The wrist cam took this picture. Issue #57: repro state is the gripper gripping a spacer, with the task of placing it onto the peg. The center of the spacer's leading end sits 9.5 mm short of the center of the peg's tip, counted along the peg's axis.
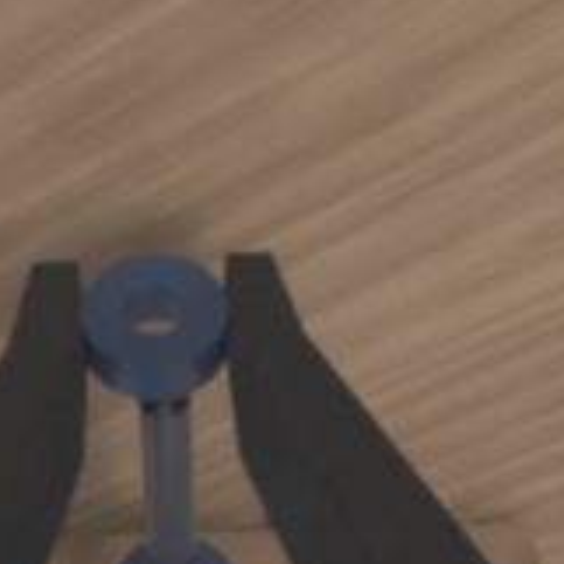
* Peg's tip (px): [163, 391]
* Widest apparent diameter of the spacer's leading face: 144 px
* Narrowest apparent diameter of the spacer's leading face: 111 px
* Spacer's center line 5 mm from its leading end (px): [154, 321]
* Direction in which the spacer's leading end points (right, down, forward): [0.03, 0.73, 0.68]
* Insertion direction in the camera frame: [0.04, 0.81, 0.58]
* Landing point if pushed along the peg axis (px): [158, 392]
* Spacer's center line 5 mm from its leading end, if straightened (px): [154, 318]

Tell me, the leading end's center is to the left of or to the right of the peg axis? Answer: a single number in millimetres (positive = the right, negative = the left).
-1

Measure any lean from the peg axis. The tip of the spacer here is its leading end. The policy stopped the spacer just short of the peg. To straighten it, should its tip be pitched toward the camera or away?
Its tip should be pitched toward the camera.

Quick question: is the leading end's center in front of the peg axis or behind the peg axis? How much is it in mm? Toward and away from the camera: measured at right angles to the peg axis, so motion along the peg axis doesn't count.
0 mm
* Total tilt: 7°
